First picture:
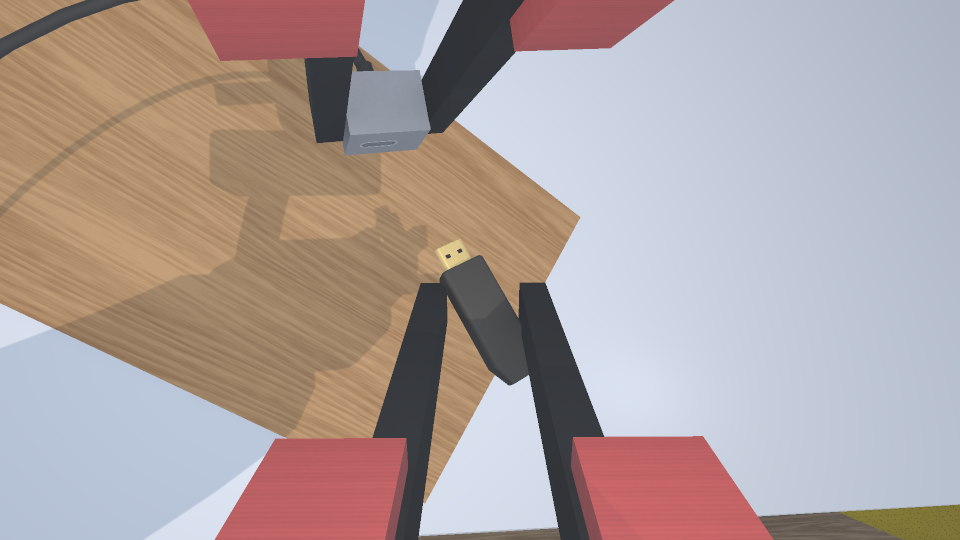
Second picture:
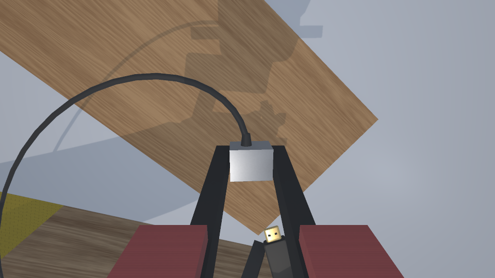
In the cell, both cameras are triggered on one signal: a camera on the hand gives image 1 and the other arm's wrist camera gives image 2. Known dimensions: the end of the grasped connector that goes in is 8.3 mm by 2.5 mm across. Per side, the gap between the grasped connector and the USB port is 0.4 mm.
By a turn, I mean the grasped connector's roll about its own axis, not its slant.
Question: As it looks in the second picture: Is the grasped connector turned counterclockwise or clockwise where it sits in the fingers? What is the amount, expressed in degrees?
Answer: counterclockwise, 16 deg
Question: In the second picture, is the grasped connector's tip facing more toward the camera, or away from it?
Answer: toward
